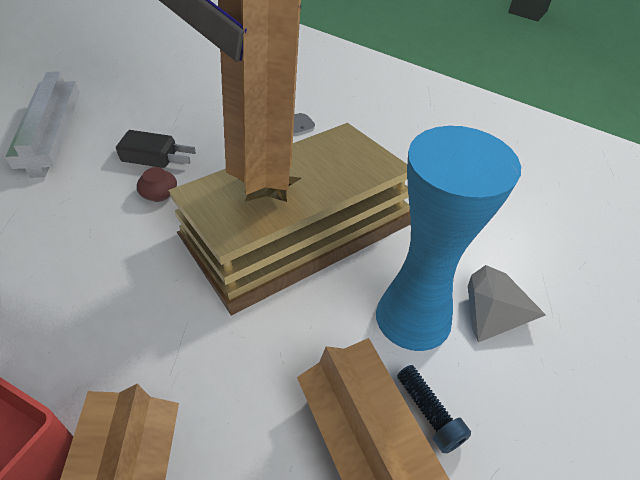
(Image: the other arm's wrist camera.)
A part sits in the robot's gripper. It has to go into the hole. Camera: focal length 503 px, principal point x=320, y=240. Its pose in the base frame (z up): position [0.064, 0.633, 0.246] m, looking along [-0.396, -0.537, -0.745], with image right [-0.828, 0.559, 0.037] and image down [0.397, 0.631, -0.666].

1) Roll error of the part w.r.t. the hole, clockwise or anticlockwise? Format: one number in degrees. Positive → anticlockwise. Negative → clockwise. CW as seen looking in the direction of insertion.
18

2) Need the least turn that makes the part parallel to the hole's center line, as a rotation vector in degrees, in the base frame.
[3, 6, 1]

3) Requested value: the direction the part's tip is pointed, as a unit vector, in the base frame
[0.10, 0.06, -0.99]

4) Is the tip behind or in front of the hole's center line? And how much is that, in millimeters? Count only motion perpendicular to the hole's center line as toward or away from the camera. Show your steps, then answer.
Tip at x=261, y=175, hole at x=268, y=184
Gap along the axis ≈ 10.7 mm
Pushed straight in, it lands at x=263, y=189
Its miss has a component of 4.2 px toward the viewer
Scale that way ≈ 0.91 px/mm
Offset = 4.2 / 0.91 = 4.6 mm
=> 4.6 mm in front

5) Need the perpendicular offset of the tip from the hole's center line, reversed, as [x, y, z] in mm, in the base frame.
[-5.7, -2.4, -0.3]

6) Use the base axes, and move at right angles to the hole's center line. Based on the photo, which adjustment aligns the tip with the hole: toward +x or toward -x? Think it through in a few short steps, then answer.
Move to the right ≈ 4.1 mm, along [-0.90, 0.43, 0.05]
Move away from the viewer ≈ 4.6 mm, along [-0.43, -0.90, -0.10]
x: 4.1 × -0.9 + 4.6 × -0.43 = -5.7 mm
=> -x

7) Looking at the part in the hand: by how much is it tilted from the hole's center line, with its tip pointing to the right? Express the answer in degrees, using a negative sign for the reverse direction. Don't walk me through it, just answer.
-6

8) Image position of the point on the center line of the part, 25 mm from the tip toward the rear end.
x=261, y=142

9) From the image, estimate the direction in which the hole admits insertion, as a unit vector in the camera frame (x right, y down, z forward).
[0.02, 0.73, 0.68]

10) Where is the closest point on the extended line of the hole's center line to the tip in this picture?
x=267, y=171
